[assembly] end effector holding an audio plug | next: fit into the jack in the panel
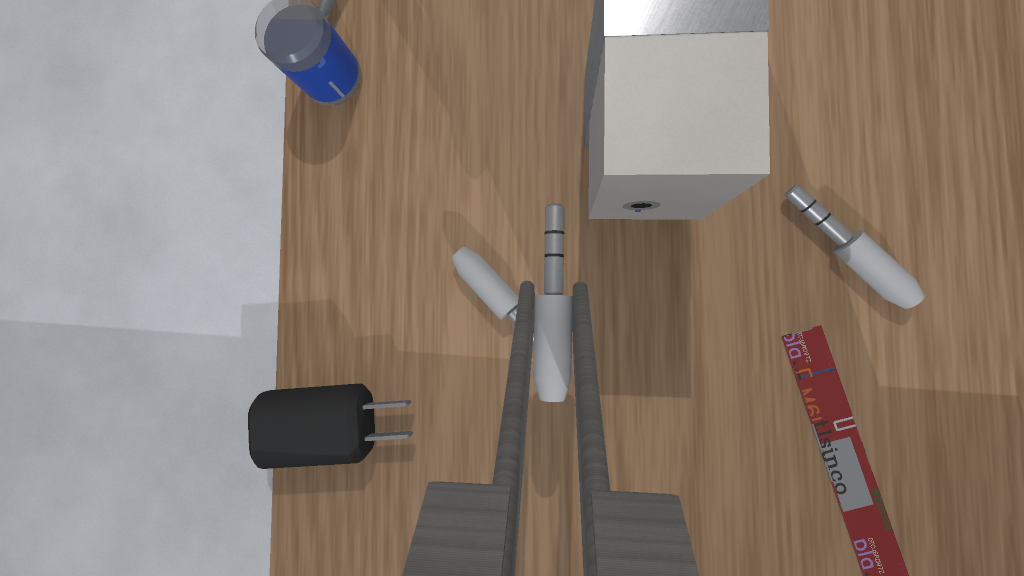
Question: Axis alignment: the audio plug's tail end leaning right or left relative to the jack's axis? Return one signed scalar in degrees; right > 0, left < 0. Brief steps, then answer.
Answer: Tip at (554, 205)
50 mm back along its center line: (552, 358)
If it were straight, that would be at (552, 358)
The difference has a component of 0.0 px right
At about 3.11 px/mm, that's 0.0 / 3.11 = 0.0 mm
Its tail end leans asin(0.0 / 50) = 0° that way
Answer: 0
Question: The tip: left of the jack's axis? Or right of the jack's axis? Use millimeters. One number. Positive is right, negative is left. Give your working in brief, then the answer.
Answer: Tip at (554, 205), jack at (641, 205)
Gap along the axis ≈ 0.2 mm
Pushed straight in, it lands at (554, 204)
Its miss has a component of 86.5 px left
Scale that way ≈ 3.1 px/mm
Offset = 86.5 / 3.1 = 27.9 mm
Answer: -27.9
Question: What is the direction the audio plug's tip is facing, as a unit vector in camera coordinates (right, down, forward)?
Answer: [0.02, -1.00, 0.07]
